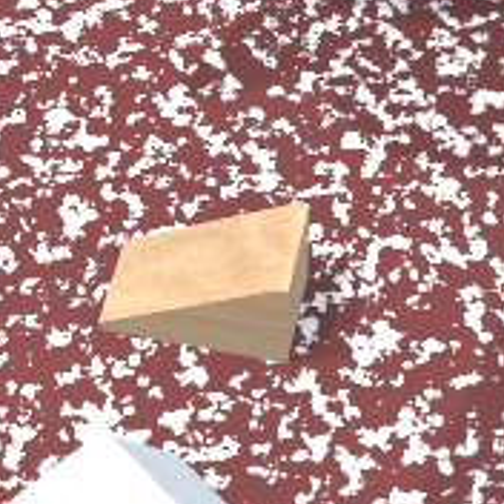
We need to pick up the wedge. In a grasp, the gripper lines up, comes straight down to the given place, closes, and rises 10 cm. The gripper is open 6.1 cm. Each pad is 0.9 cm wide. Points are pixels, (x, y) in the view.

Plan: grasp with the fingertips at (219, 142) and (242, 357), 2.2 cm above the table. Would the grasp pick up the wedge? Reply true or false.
false
